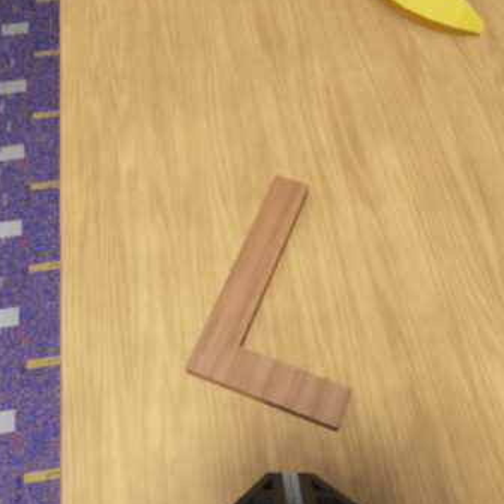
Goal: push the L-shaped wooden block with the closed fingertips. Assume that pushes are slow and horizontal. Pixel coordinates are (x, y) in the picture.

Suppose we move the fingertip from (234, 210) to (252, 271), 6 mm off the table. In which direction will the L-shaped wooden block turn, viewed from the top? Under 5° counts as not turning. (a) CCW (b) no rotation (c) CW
c
